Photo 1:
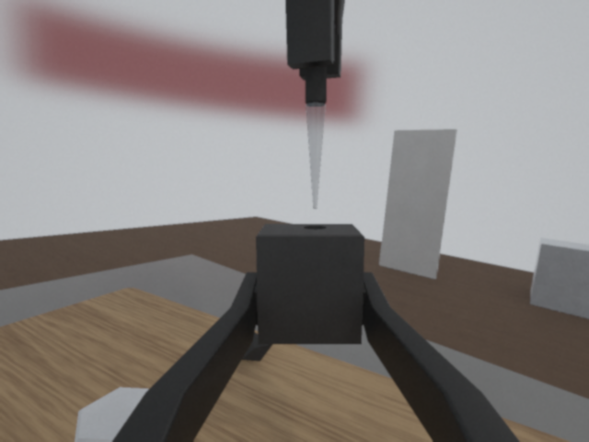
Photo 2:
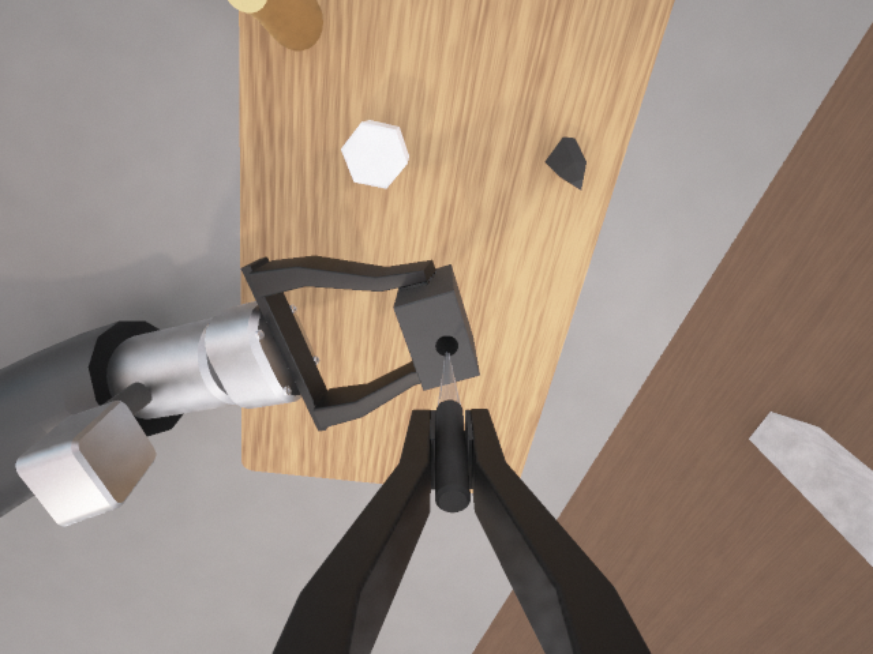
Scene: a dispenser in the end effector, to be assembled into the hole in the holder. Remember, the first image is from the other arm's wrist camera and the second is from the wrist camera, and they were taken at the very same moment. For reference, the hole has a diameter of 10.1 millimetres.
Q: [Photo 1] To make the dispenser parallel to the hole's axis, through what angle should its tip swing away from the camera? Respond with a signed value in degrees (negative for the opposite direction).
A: 0

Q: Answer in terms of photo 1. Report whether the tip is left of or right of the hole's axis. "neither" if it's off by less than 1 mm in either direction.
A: neither
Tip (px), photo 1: (315, 208)
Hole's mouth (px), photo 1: (314, 227)
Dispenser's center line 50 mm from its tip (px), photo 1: (315, 87)
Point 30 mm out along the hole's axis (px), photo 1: (315, 157)
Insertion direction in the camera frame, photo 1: [0.00, 0.99, 0.14]
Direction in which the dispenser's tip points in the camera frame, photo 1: [0.00, 0.99, 0.14]
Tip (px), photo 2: (447, 354)
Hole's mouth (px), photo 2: (446, 346)
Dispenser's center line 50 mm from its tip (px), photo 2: (449, 421)
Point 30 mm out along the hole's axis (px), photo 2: (448, 379)
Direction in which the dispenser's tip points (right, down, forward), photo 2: [-0.02, -0.36, 0.93]
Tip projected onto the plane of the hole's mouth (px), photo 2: (446, 346)
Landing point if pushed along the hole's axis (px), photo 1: (314, 227)

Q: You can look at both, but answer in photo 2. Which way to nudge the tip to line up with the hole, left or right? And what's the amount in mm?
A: 0.0 mm

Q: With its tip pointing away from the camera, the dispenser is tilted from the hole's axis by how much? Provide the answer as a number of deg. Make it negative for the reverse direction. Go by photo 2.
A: 0
